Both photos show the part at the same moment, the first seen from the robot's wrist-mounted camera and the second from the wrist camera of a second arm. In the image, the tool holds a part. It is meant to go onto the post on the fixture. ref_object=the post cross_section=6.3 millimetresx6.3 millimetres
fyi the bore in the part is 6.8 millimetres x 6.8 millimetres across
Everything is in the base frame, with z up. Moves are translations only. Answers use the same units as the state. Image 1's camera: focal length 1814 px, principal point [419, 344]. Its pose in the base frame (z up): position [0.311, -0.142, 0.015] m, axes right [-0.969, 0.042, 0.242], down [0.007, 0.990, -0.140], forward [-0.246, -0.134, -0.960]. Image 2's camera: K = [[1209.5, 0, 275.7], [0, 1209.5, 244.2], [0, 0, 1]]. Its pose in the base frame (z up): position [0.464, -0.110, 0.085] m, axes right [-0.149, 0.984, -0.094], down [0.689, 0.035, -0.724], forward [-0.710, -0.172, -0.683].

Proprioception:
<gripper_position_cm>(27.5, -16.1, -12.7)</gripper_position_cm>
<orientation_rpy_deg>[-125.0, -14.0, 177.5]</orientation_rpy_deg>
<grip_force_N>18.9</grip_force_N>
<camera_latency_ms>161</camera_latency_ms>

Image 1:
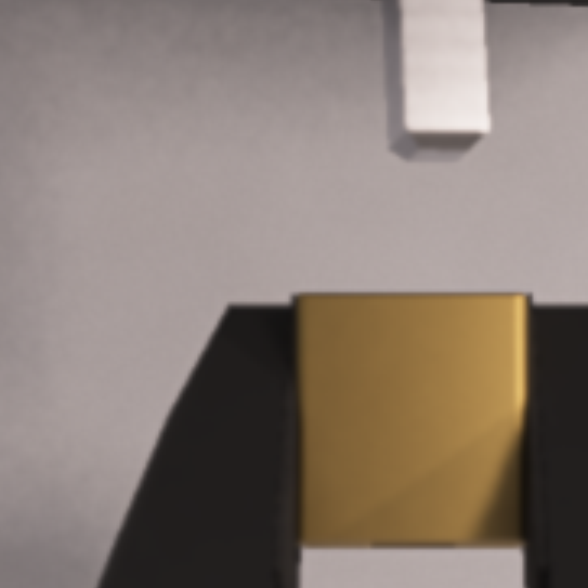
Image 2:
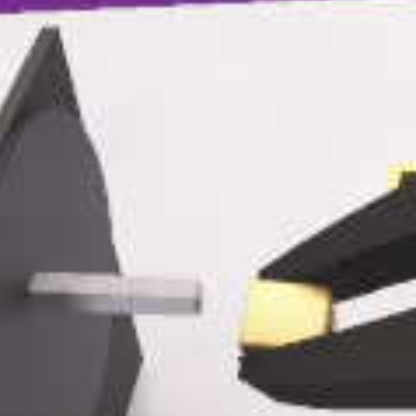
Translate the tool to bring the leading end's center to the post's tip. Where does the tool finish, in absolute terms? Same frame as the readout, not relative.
(27.5, -17.1, -11.7)
